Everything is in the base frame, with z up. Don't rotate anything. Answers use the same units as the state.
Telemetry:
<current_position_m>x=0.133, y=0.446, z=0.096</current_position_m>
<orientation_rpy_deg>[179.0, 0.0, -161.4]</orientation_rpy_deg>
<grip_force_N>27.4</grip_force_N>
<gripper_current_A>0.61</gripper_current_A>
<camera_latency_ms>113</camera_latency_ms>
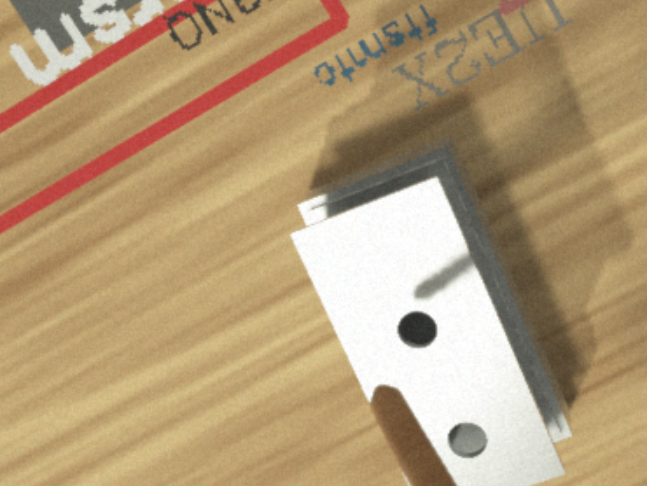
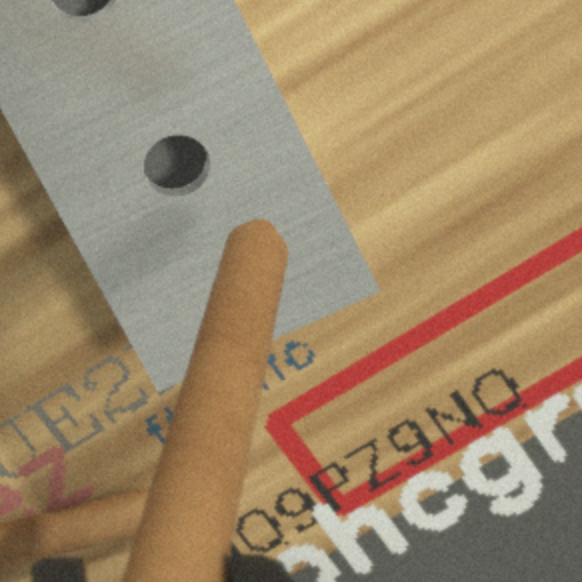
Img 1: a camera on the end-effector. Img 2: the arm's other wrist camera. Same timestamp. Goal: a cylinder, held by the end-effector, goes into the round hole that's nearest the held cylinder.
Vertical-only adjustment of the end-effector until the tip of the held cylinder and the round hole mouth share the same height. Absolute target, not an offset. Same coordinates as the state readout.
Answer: x=0.133, y=0.446, z=0.074
